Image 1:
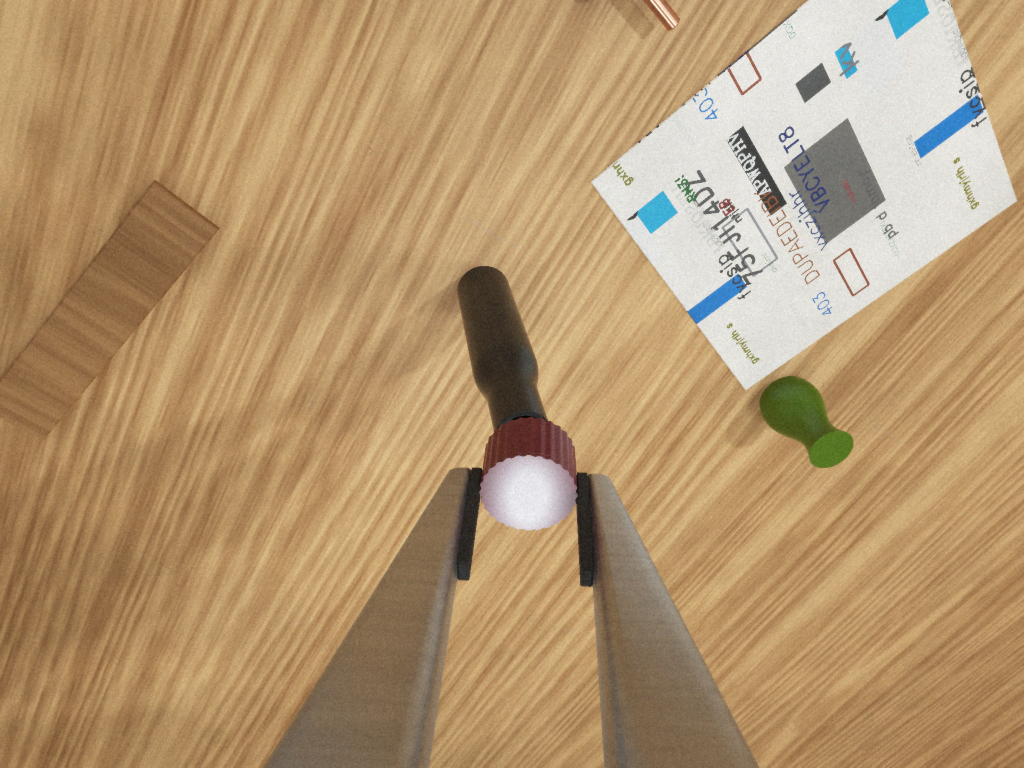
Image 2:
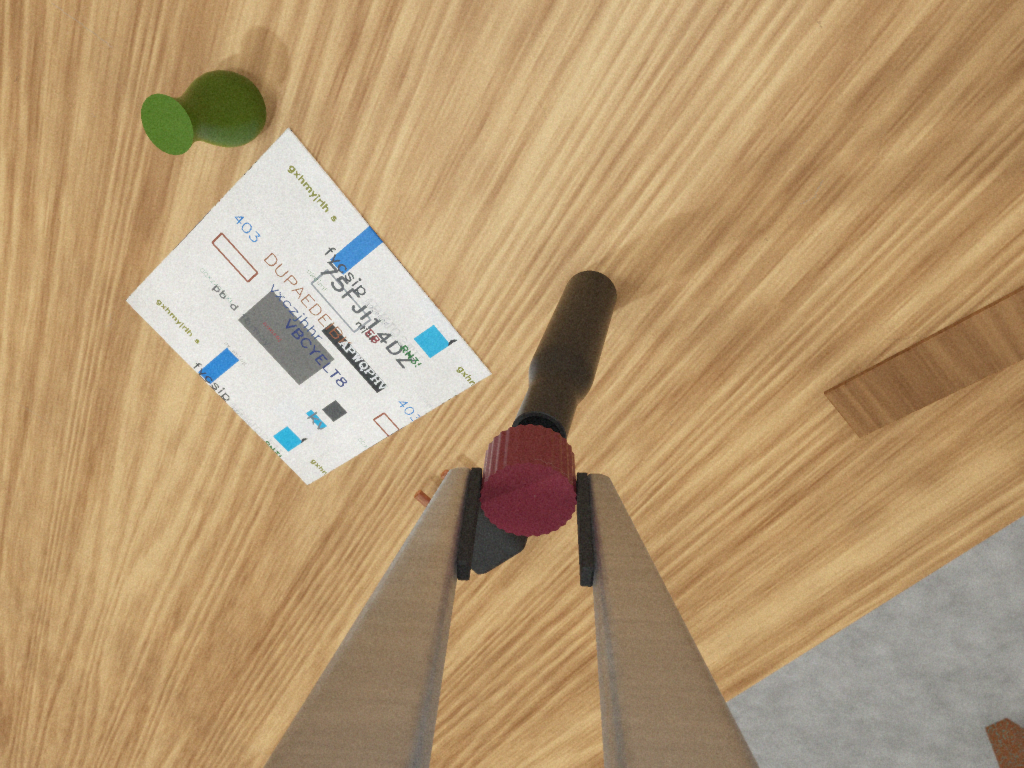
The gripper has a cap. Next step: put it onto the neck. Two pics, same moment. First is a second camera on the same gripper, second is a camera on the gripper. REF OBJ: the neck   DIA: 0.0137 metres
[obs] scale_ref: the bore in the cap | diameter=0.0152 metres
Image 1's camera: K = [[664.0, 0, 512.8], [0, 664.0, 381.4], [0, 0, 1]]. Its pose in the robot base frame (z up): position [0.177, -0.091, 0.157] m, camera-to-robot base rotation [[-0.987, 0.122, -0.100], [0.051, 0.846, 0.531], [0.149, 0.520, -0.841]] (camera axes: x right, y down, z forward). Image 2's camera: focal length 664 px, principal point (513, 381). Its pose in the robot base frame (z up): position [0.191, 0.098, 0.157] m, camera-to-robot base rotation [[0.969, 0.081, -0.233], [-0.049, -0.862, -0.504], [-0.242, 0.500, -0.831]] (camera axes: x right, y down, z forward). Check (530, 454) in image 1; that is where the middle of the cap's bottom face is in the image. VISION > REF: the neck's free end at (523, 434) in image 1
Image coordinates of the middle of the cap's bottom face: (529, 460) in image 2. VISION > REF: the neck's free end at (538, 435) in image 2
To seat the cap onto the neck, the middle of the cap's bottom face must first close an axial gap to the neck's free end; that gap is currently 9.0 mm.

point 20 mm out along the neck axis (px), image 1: (538, 488)
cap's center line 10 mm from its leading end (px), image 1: (528, 482)
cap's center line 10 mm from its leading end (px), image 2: (528, 489)
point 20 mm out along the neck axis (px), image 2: (519, 487)
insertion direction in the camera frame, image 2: [0.24, -0.50, 0.83]
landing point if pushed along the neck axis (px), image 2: (538, 438)
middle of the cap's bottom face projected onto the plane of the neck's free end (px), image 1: (523, 431)

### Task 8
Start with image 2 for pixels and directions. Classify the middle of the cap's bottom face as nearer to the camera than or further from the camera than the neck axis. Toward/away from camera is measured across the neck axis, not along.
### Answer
further
